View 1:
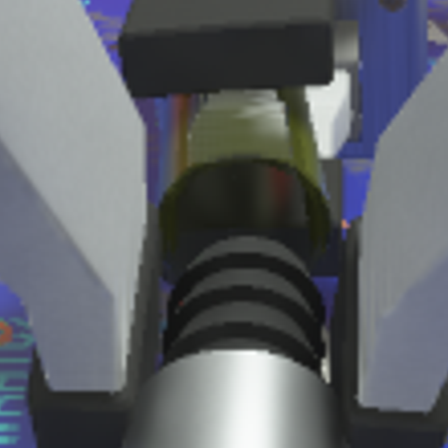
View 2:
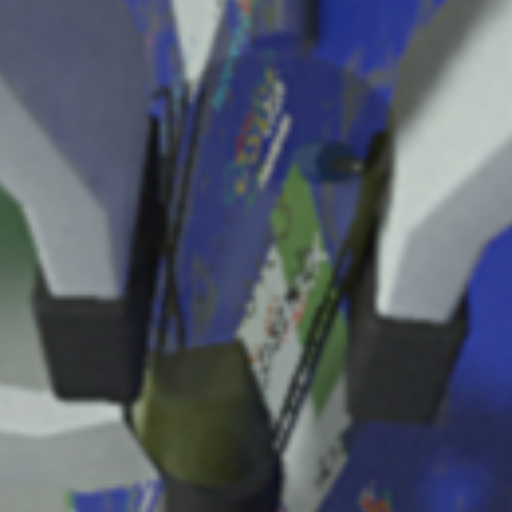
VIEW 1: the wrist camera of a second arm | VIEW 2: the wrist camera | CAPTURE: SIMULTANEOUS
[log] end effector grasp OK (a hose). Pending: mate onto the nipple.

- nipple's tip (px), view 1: (248, 284)
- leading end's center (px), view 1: (243, 229)
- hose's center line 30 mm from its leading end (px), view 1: (237, 120)
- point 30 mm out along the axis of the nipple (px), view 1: (260, 138)
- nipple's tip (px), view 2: (227, 454)
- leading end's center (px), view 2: (213, 419)
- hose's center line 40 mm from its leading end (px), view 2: (280, 163)
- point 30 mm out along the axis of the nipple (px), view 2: (241, 311)
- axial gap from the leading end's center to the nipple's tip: 7.1 mm
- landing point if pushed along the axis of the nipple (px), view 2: (211, 448)
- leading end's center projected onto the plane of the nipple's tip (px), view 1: (239, 270)

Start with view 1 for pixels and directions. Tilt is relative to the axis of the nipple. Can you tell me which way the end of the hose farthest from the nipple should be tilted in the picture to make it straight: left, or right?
Right

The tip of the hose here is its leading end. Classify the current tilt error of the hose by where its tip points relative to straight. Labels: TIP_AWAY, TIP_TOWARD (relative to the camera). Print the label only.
TIP_TOWARD

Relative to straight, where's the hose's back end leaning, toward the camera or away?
It's leaning away from the camera.

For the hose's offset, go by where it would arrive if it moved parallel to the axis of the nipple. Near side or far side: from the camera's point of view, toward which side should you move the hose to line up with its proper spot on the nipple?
Far side

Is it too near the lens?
Yes

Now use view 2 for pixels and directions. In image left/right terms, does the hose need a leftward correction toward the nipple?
No

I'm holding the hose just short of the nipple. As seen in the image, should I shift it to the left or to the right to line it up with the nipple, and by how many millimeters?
To the right, 1.9 mm

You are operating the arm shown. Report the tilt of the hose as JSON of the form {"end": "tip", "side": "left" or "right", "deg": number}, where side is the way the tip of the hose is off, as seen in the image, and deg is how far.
{"end": "tip", "side": "left", "deg": 6}

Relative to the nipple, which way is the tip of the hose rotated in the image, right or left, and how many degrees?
Left, 6 degrees
